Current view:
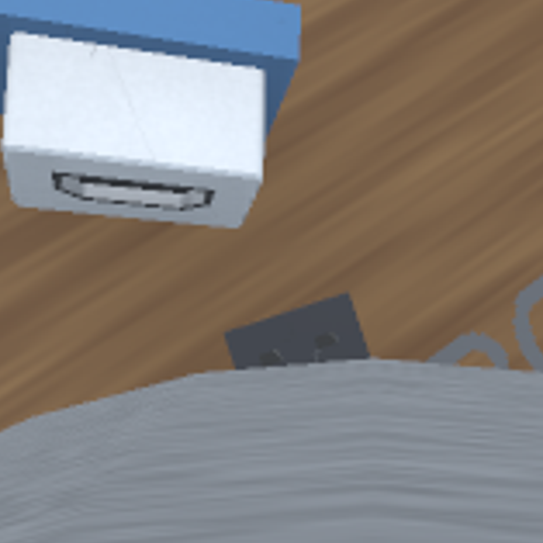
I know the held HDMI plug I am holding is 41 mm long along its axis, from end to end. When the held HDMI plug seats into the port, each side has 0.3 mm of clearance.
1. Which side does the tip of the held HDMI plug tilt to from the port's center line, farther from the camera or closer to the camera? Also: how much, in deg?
2° closer
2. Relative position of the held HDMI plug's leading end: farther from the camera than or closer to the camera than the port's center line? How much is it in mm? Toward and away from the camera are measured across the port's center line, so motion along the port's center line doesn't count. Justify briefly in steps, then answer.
Tip at (287, 315), port at (134, 193)
Gap along the axis ≈ 11.8 mm
Pushed straight in, it lands at (289, 212)
Its miss has a component of 8.9 px farther from the camera
Scale that way ≈ 3.47 px/mm
Offset = 8.9 / 3.47 = 2.6 mm
Answer: 2.6 mm farther
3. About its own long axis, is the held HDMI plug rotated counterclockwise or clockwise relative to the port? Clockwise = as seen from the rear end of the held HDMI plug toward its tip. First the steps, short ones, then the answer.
Across its tip, its midline runs from (226, 335) to (348, 295)
Matched to the port, that would run from (226, 331) to (346, 299)
So it's rolled about 17° counterclockwise
Answer: counterclockwise
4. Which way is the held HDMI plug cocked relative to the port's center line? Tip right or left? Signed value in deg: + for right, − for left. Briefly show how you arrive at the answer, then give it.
Tip at (287, 315)
10 mm back along its center line: (316, 402)
If it were straight, that would be at (286, 405)
The difference has a component of 30.3 px right
At about 9.29 px/mm, that's 30.3 / 9.29 = 3.3 mm
Its rear end leans asin(3.3 / 10) = 19° that way, so its tip points left
Answer: -19
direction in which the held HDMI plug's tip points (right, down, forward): [-0.32, -0.94, 0.08]
